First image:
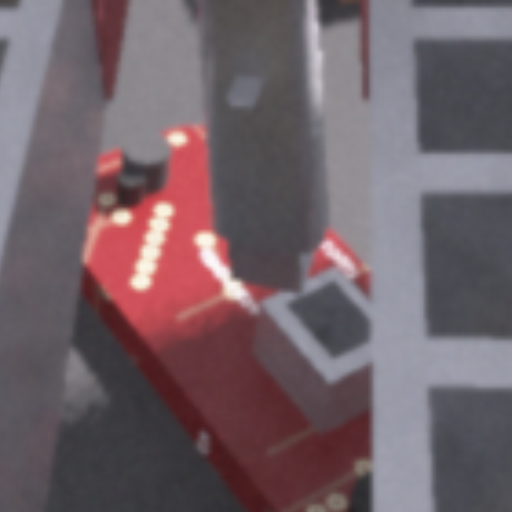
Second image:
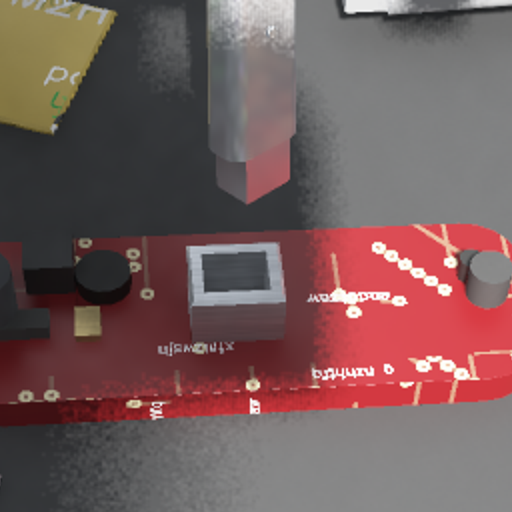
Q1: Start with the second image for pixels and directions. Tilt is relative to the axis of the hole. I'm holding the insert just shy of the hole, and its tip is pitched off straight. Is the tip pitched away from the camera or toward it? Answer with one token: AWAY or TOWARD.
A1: TOWARD
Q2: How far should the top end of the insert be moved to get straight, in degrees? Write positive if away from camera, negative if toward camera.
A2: -10°
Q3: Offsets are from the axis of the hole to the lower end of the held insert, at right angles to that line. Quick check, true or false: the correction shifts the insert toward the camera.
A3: True
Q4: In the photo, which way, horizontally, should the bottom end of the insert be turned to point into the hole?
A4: Left
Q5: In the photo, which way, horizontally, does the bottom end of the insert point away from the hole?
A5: Right
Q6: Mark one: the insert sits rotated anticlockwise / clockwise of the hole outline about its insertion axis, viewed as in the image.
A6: anticlockwise
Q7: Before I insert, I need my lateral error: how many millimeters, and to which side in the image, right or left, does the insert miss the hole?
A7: 1.9 mm, right
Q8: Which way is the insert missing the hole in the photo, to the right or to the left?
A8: It's missing it to the right.
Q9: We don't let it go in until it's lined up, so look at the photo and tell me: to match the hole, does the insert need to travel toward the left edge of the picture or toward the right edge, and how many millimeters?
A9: Toward the left edge, 1.9 mm
